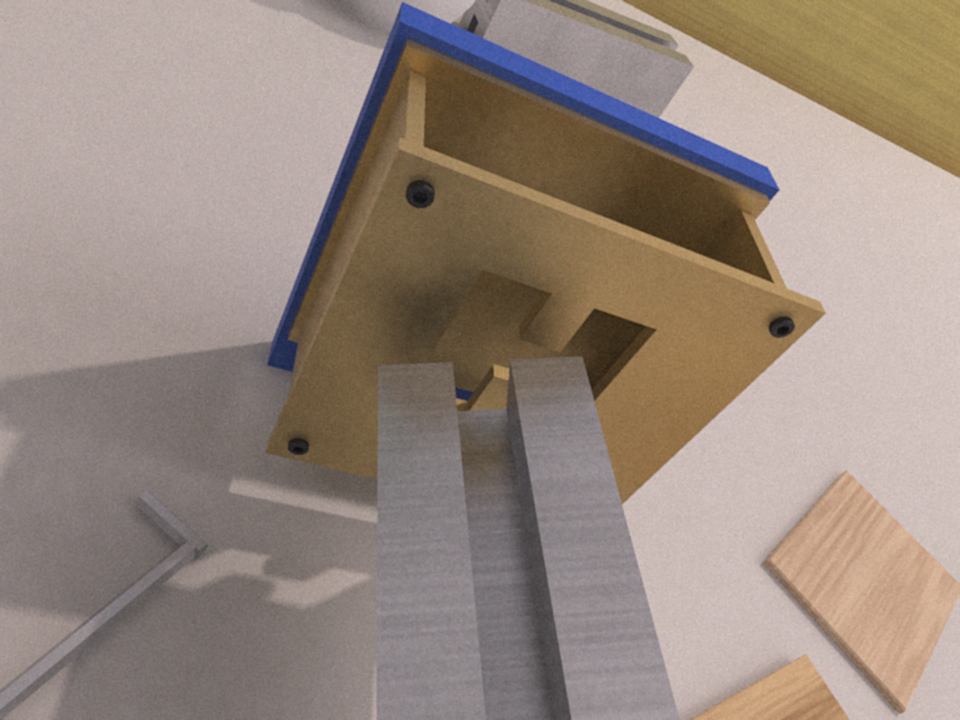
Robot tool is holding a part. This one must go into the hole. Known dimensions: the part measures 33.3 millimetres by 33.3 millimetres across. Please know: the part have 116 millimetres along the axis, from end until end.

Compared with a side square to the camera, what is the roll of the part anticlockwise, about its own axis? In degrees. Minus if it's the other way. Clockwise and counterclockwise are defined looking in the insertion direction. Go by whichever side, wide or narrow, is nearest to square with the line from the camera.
-6

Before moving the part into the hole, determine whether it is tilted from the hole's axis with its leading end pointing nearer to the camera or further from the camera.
Further

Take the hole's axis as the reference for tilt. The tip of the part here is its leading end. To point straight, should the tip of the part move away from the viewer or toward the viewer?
toward

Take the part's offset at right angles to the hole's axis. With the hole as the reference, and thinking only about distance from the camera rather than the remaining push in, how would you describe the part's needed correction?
Closer to the camera

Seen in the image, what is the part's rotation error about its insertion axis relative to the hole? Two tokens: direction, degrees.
anticlockwise 23
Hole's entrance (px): (526, 364)
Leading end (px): (478, 427)
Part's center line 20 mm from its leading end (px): (489, 523)
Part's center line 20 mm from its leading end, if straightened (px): (482, 526)
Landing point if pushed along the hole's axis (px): (476, 378)
